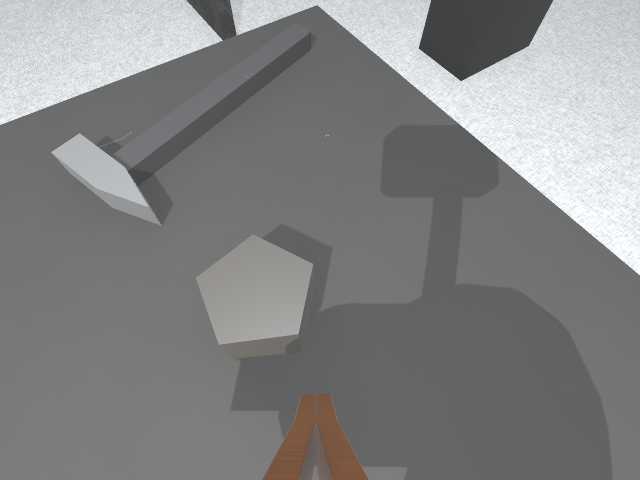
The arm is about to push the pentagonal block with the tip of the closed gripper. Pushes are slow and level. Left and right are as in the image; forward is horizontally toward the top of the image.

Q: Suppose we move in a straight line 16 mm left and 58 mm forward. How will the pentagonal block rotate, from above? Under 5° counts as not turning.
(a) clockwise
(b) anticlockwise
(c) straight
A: b

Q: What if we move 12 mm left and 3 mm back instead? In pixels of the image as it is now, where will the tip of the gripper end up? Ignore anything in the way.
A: (289, 420)
